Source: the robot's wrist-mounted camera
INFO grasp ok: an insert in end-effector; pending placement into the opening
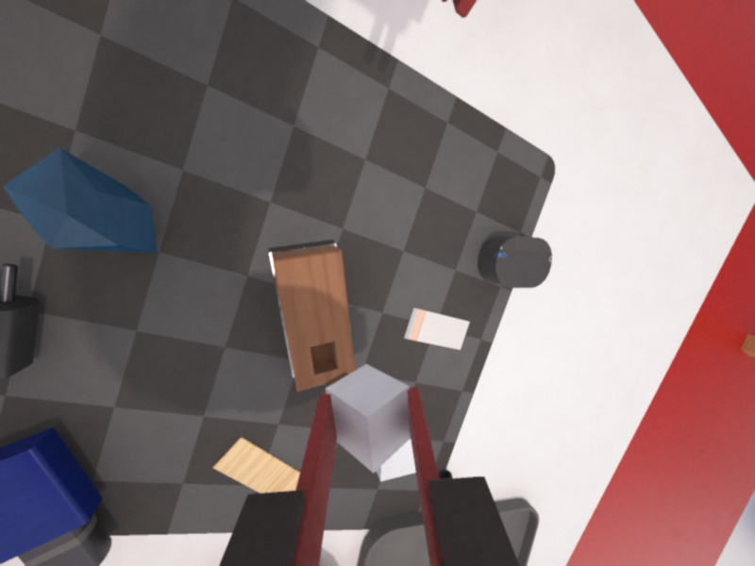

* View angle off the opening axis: 30°
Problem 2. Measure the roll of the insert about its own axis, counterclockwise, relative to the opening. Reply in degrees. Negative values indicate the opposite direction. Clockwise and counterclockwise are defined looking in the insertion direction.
0
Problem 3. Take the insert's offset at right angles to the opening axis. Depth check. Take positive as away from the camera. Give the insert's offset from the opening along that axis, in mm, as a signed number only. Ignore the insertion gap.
+2.0
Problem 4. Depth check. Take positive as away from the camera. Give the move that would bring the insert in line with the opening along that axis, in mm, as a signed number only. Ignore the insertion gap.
-2.0
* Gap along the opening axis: 0.0279 m
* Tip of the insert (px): [336, 390]
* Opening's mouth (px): [324, 358]
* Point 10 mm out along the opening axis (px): [328, 367]
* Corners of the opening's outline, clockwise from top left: [309, 347], [334, 341], [338, 368], [314, 375]
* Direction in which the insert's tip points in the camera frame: [-0.70, -0.17, 0.70]
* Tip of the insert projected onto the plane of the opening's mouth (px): [325, 361]
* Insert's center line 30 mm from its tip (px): [382, 422]
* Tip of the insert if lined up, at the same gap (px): [335, 387]
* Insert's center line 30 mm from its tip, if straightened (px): [354, 437]
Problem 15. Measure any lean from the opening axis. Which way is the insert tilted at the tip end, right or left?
Left
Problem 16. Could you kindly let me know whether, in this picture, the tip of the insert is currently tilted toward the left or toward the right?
The tip is tilted toward the left.
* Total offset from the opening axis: 0.0020 m
